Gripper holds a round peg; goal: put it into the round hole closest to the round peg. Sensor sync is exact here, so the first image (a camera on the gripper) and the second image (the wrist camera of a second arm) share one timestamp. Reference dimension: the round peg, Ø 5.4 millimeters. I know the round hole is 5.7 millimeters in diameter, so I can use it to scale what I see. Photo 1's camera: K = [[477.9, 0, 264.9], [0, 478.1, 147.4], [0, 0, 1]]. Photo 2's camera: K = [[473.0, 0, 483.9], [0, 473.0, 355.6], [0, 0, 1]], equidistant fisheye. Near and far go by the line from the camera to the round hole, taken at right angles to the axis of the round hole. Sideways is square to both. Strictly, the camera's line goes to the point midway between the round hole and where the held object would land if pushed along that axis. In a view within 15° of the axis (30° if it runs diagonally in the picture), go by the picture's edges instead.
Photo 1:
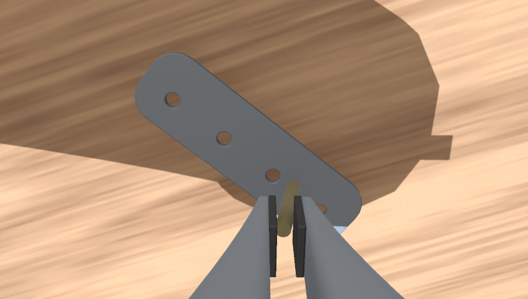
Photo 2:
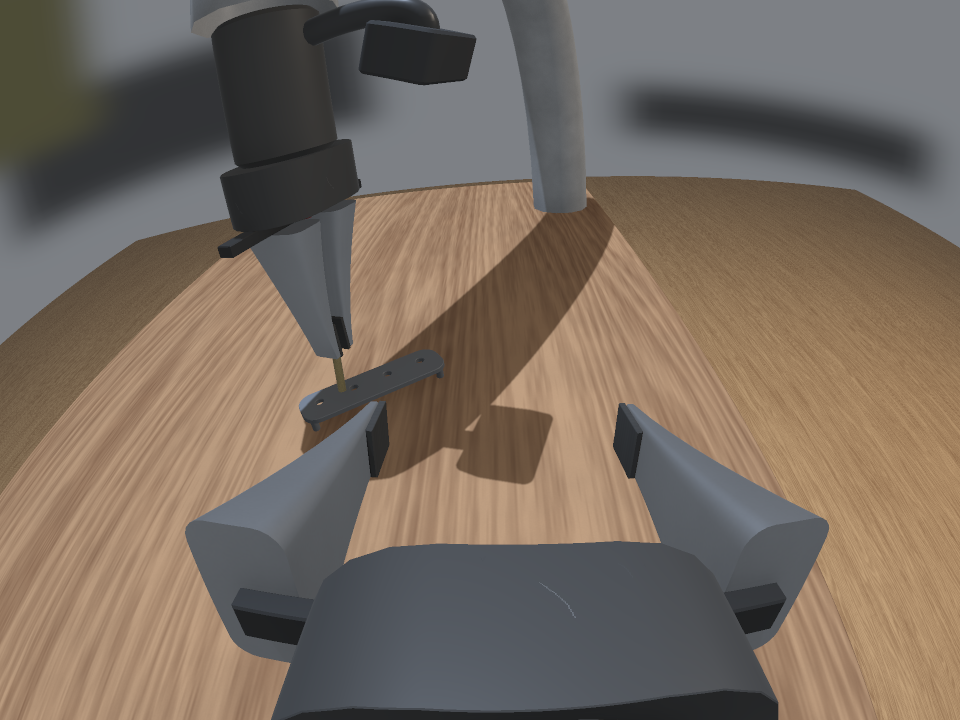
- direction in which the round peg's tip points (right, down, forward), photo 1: [0.15, -0.31, 0.94]
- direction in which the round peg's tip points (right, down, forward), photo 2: [0.02, 0.90, 0.43]
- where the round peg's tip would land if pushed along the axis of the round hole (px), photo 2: (343, 394)
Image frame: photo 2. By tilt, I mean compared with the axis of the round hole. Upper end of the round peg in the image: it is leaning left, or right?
right
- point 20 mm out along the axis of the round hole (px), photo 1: (273, 197)
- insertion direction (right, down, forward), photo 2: [0.08, 0.83, 0.55]
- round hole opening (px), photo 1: (273, 176)
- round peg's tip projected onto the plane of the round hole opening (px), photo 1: (293, 182)
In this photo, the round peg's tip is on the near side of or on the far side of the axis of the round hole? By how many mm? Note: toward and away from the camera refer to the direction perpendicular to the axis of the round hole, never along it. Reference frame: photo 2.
near side, 4 mm
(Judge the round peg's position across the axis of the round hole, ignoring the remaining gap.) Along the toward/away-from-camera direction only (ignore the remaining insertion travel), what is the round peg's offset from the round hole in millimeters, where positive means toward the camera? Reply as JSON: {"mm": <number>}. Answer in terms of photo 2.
{"mm": 4}
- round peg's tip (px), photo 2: (342, 390)
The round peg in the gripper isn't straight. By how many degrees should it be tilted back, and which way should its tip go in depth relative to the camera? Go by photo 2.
5.9°, tip away from the camera
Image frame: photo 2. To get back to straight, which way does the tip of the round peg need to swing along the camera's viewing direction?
Away from the camera
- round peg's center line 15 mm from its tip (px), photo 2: (338, 369)
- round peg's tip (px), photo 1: (293, 186)
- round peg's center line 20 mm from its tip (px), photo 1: (288, 207)
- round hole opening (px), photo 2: (353, 387)
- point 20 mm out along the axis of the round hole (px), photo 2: (346, 361)
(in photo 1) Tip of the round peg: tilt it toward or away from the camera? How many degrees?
Toward, 1.5°
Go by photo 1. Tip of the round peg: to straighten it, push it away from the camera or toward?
Toward
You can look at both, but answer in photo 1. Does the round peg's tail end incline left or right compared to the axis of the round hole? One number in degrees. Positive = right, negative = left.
-8.5
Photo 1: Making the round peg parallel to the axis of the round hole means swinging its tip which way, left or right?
left
